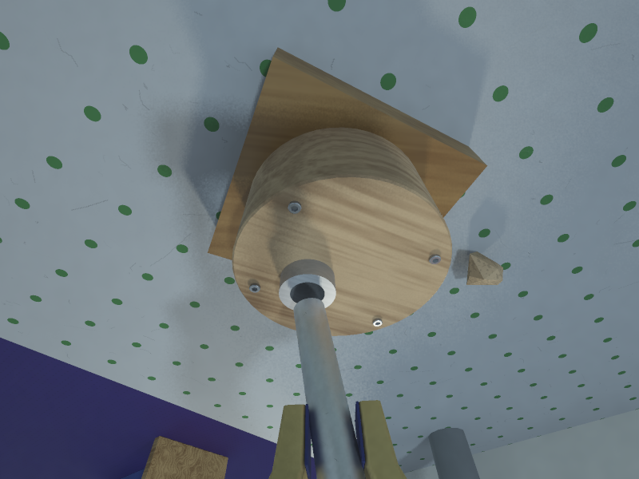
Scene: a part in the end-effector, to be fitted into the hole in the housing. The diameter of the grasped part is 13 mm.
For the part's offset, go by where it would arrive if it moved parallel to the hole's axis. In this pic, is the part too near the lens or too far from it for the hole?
Too far
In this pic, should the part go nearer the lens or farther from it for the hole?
Nearer
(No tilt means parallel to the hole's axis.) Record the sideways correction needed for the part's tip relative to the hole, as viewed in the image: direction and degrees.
Right, 9°
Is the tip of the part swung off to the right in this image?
No.
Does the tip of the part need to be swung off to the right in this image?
Yes.
